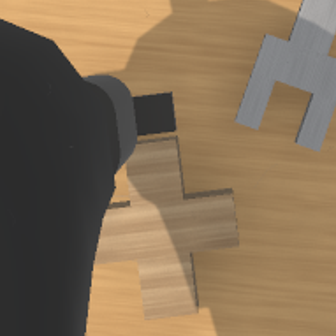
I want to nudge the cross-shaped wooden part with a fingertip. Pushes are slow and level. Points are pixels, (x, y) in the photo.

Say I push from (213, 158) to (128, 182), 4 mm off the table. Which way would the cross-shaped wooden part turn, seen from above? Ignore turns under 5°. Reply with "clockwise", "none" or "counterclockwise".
counterclockwise
